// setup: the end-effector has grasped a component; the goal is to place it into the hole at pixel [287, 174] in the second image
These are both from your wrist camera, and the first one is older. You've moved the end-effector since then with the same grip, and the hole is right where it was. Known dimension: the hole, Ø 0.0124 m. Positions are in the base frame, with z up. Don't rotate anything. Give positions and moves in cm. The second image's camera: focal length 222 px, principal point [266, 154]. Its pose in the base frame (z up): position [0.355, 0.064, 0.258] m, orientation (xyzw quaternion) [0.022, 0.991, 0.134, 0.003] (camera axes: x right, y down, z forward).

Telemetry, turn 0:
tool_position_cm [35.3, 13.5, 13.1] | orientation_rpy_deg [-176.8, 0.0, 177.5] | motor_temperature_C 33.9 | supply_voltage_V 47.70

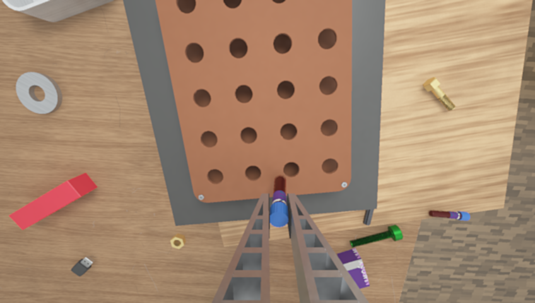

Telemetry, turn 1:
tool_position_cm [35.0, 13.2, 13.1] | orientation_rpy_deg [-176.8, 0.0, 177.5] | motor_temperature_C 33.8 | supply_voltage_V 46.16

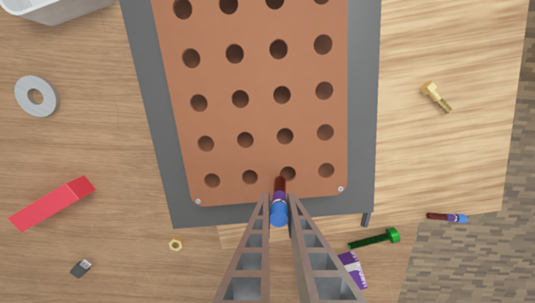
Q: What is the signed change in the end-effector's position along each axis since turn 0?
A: [-0.3, -0.3, 0.0]
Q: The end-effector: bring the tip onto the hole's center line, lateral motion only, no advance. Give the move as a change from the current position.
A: [-0.6, -0.3, 0.0]
